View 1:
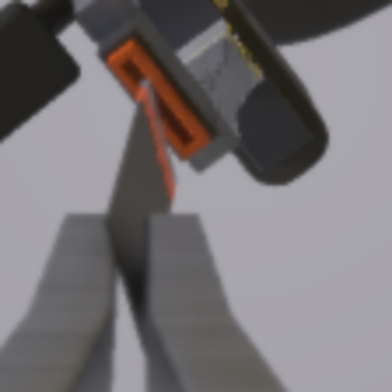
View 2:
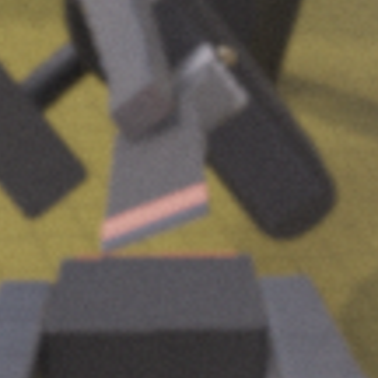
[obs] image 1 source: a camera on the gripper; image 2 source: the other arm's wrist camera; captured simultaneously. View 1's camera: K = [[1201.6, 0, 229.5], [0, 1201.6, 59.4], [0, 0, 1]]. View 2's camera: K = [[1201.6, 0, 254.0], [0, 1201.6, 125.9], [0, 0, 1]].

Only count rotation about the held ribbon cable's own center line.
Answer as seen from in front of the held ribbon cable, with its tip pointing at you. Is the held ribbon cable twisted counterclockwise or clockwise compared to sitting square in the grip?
clockwise

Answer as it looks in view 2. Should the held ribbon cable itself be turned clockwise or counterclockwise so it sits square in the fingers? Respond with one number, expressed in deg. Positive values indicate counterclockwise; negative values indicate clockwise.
15

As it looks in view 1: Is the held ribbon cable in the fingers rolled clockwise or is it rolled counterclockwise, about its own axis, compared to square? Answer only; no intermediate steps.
counterclockwise

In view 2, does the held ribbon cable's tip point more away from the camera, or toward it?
toward
